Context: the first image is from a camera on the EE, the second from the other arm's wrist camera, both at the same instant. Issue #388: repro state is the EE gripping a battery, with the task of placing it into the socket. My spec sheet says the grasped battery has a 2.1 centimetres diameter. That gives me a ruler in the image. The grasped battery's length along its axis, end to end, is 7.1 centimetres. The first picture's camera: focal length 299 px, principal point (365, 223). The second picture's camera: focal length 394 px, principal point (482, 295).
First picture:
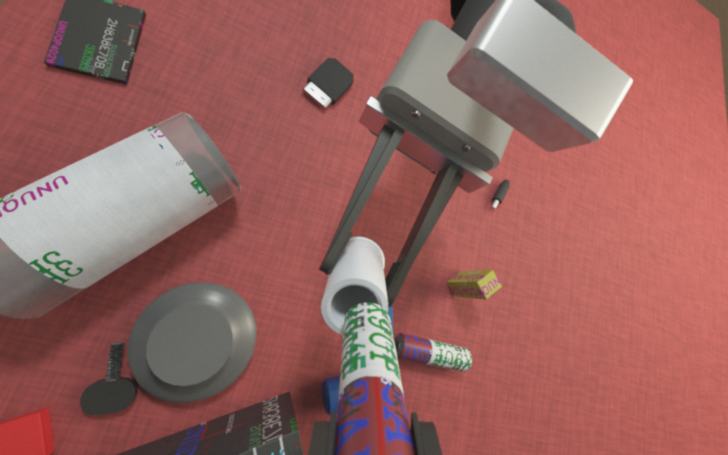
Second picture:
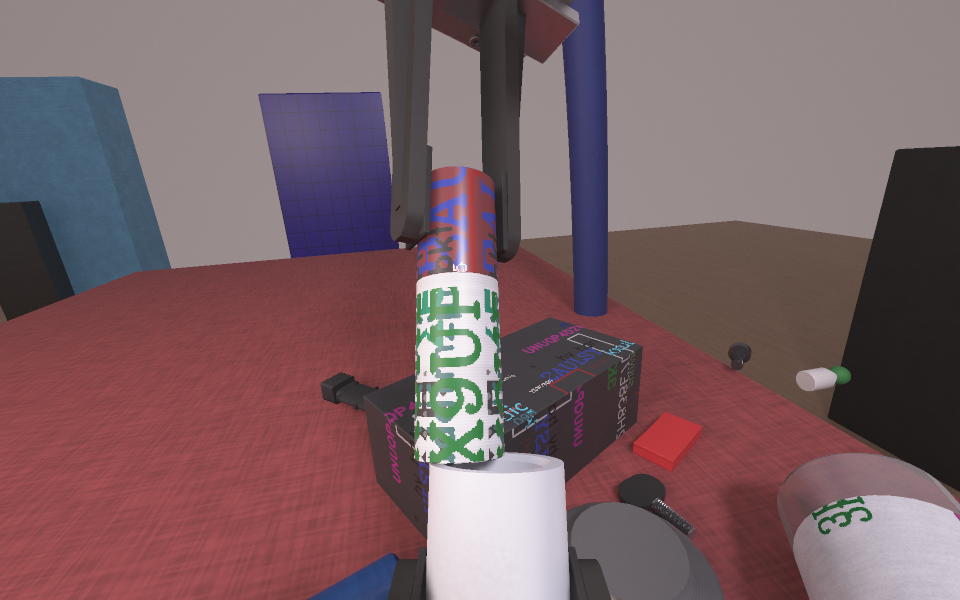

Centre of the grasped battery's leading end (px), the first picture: (367, 322)
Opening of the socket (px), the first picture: (354, 308)
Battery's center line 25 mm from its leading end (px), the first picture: (369, 363)
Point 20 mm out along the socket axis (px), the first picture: (352, 337)
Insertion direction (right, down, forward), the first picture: [0.00, -0.28, 0.96]
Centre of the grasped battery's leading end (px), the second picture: (459, 457)
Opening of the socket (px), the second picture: (496, 461)
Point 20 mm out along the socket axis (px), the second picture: (495, 370)
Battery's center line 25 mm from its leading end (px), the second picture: (458, 349)
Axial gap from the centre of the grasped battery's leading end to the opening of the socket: 0.4 mm
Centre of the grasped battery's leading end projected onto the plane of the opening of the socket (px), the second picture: (459, 458)
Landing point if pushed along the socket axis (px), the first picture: (367, 322)
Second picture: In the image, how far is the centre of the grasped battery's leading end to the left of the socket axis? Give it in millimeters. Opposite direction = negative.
8.4
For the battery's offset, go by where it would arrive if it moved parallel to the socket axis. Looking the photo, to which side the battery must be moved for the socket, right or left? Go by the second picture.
Right
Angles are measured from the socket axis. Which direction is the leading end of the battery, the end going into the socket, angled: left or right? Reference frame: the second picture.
right
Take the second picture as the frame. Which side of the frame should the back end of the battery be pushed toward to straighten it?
Right
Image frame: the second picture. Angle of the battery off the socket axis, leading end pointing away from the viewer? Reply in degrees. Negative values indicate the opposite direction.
0.5
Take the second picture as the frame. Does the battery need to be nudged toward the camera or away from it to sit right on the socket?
Toward it
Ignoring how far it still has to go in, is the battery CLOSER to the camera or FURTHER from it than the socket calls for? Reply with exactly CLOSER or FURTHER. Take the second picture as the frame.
FURTHER
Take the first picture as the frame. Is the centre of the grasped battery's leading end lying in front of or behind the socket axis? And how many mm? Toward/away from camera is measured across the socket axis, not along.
6.9 mm behind
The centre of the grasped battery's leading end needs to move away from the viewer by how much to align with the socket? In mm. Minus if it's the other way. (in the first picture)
-6.9
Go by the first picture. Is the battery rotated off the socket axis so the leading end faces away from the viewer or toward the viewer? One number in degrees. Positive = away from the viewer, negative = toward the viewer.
-0.4
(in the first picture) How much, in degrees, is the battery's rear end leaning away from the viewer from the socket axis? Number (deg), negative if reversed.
0.4
